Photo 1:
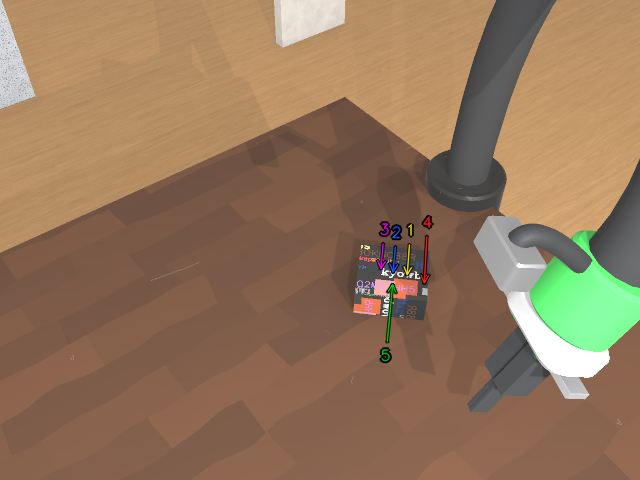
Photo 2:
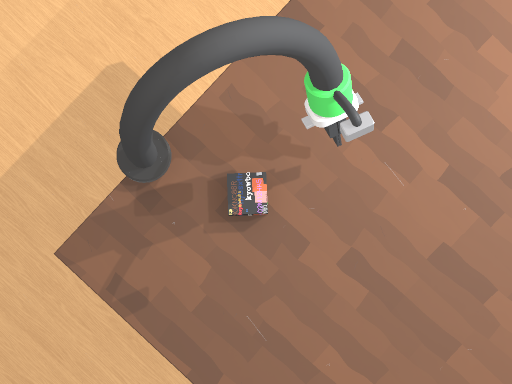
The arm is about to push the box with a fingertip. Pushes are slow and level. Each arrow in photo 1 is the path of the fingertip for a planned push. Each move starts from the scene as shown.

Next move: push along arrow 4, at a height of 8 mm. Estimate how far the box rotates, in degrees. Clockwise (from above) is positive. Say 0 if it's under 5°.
26

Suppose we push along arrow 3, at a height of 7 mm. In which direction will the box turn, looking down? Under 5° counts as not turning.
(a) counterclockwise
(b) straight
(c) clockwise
a

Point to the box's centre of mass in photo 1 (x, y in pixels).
[391, 281]
